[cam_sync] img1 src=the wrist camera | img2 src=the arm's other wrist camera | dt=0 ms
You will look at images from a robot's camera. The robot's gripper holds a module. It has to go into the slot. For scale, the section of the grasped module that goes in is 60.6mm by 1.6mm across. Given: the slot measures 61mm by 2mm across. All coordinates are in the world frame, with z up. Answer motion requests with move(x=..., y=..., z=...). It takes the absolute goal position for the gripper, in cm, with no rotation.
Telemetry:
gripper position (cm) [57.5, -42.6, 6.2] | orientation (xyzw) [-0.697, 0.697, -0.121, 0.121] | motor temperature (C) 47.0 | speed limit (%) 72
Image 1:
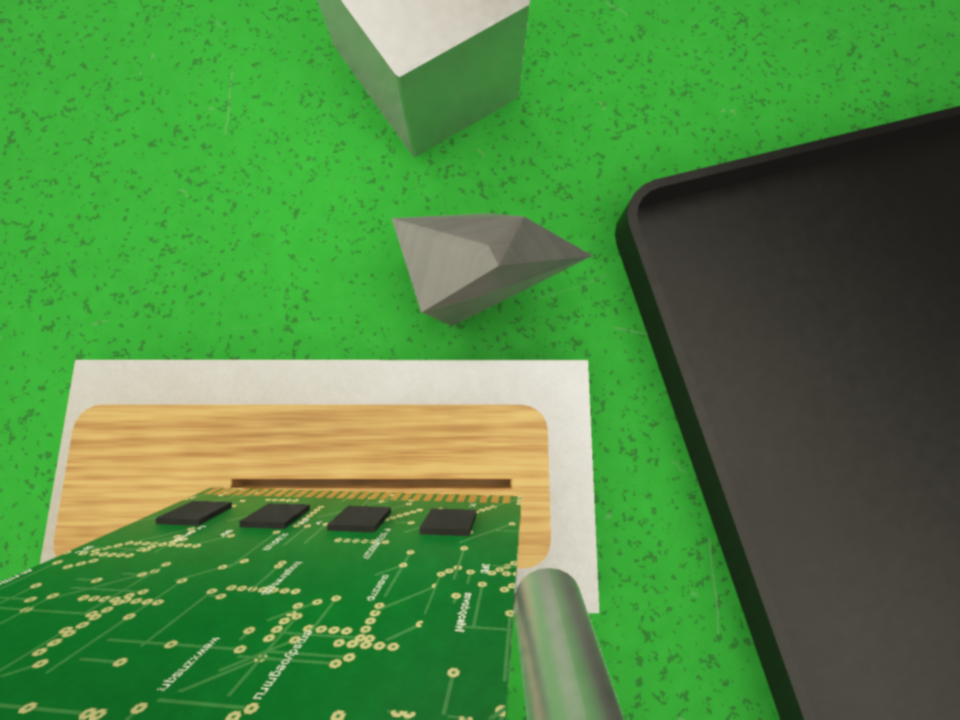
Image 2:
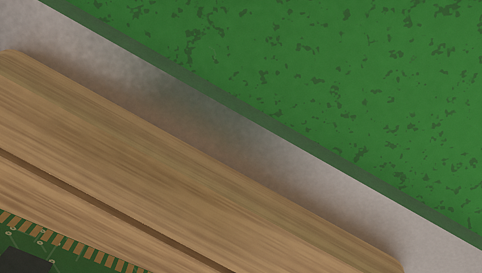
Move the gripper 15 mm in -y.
move(x=57.5, y=-44.1, z=6.2)
